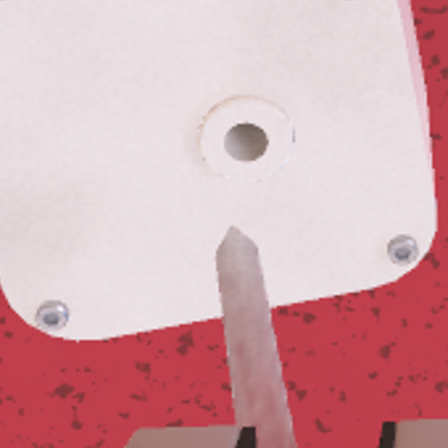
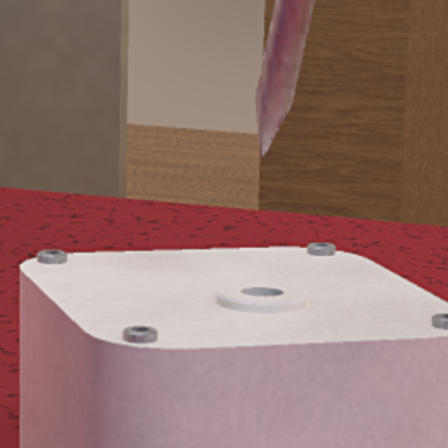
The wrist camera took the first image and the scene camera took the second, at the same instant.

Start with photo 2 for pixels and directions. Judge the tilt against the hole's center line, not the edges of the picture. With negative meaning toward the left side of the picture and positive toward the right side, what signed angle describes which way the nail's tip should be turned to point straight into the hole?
+10°
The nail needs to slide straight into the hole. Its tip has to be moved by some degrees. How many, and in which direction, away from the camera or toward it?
8 degrees, toward the camera.
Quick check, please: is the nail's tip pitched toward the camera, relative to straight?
No
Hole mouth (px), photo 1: (245, 142)
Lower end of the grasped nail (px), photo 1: (232, 228)
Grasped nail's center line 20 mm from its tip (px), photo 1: (246, 313)
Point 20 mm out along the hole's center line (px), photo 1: (230, 233)
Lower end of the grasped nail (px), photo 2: (262, 153)
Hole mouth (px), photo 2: (262, 291)
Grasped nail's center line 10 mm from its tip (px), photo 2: (278, 79)
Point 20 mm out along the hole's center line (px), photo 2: (267, 139)
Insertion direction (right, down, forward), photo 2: [-0.04, 0.97, 0.26]
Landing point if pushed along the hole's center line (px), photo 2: (257, 291)
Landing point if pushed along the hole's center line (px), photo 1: (246, 146)
